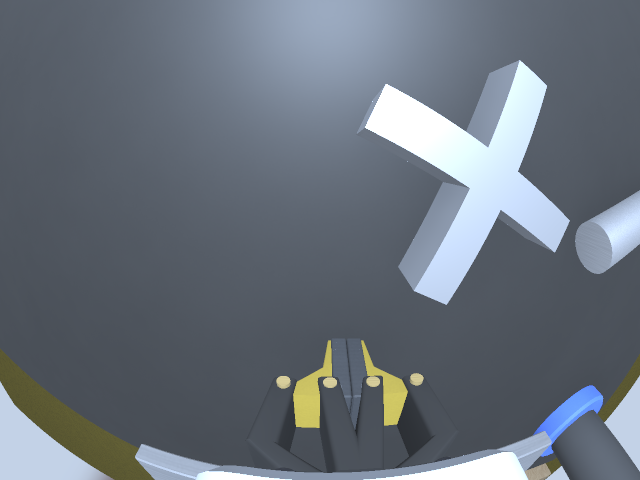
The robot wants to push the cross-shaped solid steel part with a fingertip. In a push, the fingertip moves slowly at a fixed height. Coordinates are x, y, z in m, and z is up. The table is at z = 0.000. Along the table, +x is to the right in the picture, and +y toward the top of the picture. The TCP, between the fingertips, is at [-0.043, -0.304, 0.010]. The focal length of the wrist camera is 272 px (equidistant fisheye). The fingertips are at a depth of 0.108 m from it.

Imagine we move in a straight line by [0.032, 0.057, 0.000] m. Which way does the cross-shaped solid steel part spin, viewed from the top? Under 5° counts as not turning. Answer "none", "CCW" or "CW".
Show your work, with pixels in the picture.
The push goes from [344, 358] to [439, 228].
In the picture, it goes mostly up.
The center of mass is at [479, 176].
The push's line passes through the center of mass.
Pushing up, through the center of mass, slides it with almost no turn.
Answer: none

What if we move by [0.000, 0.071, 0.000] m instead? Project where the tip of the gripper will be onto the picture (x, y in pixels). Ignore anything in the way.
[351, 187]

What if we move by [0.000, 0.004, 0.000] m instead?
[345, 350]

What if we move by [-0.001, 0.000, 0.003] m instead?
[342, 362]

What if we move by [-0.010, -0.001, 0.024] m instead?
[320, 401]
